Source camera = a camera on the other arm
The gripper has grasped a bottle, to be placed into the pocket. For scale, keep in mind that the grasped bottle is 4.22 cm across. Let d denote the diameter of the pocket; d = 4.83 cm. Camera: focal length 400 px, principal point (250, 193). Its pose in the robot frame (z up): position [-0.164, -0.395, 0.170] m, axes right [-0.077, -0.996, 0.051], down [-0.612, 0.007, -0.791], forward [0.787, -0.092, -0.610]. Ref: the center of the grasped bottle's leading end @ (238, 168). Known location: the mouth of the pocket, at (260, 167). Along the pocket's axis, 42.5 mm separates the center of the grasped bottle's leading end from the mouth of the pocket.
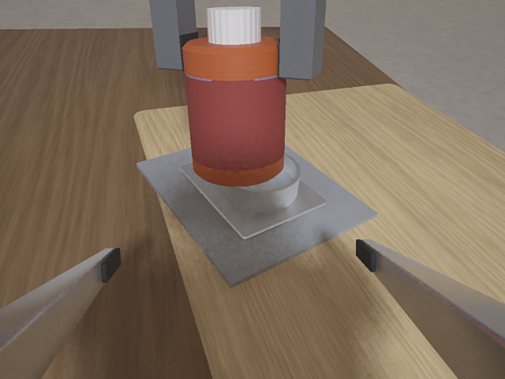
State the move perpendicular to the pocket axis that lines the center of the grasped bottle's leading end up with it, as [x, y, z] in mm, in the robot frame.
[63.4, -19.2, 0.0]

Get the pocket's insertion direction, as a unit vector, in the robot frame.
[0.00, 0.00, -1.00]

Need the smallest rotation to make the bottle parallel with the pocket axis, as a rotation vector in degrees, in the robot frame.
[3, -10, 0]

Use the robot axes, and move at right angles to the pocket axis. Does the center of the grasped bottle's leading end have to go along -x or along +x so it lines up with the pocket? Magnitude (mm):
+x, 63.4 mm

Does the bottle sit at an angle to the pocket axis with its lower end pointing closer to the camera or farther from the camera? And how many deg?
Closer, 10 degrees

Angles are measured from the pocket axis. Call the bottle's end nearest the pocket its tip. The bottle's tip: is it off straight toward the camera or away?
Toward, by 10°.

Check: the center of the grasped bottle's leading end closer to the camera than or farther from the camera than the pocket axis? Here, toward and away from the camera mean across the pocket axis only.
Closer

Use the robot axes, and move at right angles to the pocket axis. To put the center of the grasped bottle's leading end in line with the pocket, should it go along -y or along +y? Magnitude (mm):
-y, 19.2 mm

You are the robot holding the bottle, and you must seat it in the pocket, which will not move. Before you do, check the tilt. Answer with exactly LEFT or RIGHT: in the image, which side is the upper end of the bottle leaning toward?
LEFT

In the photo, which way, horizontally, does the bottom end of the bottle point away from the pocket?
Right

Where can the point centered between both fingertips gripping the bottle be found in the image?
(235, 71)

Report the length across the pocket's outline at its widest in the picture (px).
73 px

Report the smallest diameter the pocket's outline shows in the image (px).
41 px

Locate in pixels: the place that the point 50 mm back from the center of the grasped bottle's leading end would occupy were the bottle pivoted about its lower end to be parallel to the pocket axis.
(242, 62)

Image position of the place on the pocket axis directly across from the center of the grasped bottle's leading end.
(265, 108)

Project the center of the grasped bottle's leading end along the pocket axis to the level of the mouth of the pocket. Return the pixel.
(236, 234)
